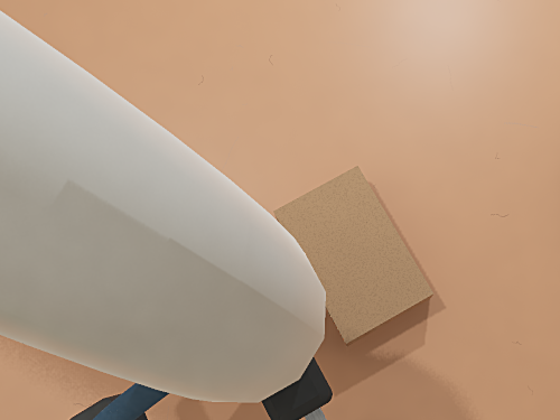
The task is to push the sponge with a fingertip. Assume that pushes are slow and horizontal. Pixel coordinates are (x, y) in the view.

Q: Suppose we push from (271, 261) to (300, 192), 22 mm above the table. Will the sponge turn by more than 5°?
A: Yes.

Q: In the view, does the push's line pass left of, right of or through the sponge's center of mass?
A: Left of it

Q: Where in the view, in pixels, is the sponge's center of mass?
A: (352, 255)
